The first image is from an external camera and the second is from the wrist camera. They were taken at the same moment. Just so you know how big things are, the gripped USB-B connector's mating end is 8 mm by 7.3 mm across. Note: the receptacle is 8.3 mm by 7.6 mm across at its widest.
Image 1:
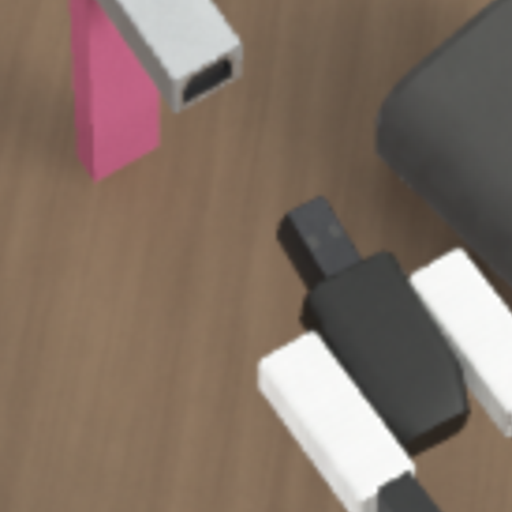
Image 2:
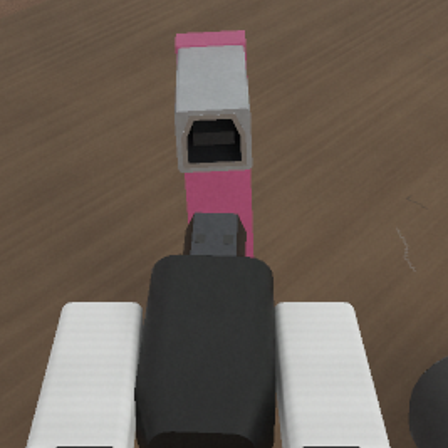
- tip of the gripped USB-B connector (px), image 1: [301, 213]
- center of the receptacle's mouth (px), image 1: [207, 78]
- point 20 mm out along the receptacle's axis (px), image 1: [283, 187]
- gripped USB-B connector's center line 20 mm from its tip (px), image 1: [372, 331]
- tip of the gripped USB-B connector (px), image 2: [215, 234]
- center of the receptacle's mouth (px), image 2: [213, 141]
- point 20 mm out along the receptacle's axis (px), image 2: [215, 214]
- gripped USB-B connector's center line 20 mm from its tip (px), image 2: [209, 342]
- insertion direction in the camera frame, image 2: [-0.01, -0.46, 0.89]
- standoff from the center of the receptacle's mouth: 25 mm
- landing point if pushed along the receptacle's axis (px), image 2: [213, 140]
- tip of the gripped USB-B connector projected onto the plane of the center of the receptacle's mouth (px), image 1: [207, 78]

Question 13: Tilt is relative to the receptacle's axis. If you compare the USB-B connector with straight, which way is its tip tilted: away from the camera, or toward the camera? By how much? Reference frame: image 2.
Toward the camera, 2 degrees

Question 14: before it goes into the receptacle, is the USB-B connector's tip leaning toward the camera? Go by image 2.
yes

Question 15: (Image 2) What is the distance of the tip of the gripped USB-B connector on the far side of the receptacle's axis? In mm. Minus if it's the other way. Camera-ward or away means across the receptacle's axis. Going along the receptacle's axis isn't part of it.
0

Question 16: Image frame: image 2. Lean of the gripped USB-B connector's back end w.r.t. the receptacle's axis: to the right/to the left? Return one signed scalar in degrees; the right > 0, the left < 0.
-3

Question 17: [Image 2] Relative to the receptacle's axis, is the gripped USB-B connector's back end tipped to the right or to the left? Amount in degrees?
left, 3°
